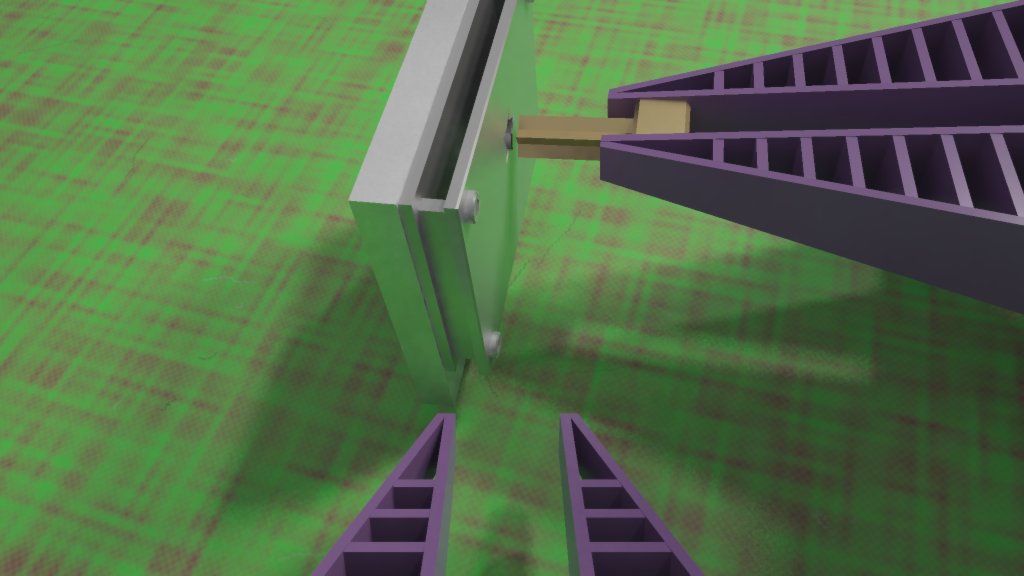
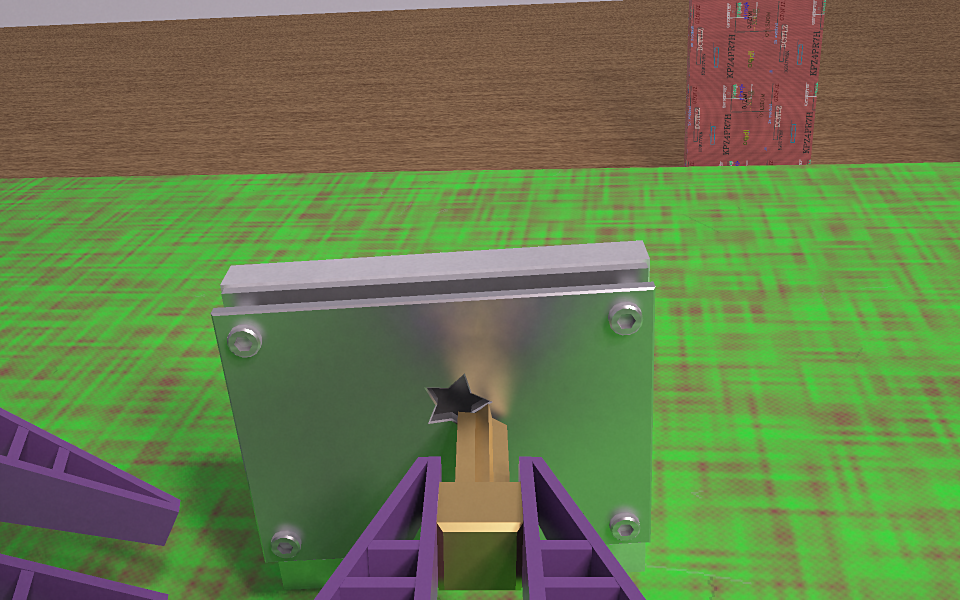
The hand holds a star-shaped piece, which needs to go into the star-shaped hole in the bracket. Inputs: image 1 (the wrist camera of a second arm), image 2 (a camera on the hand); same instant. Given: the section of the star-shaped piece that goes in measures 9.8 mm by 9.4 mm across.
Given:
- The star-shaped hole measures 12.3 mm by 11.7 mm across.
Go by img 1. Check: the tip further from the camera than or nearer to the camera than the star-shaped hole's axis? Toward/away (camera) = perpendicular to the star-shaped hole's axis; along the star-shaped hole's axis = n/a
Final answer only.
further
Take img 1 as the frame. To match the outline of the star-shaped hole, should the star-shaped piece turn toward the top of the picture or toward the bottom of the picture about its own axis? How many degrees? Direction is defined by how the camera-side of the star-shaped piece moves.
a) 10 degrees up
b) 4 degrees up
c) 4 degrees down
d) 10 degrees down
c
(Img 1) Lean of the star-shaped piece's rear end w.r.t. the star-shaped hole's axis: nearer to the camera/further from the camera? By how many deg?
nearer, 1 degree
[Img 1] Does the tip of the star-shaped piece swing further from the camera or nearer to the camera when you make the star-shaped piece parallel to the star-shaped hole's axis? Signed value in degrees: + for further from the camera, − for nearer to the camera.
-1
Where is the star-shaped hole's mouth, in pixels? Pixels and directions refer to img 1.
[509, 135]
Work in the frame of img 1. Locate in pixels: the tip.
[519, 136]
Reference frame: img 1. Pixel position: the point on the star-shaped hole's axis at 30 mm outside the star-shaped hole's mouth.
[640, 143]
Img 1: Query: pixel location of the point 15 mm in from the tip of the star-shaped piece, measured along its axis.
[582, 138]
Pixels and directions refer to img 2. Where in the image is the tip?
[480, 425]
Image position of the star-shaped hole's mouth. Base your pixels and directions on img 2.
[455, 404]
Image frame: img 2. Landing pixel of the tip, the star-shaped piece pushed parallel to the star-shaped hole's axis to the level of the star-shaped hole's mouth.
[479, 420]
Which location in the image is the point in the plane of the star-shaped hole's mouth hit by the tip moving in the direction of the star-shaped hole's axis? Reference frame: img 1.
[513, 135]
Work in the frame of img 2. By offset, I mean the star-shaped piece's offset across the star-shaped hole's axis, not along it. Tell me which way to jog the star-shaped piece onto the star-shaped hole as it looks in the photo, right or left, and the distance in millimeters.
Left, 5 millimeters
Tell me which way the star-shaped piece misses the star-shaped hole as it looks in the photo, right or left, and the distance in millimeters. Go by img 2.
Right, 5 millimeters
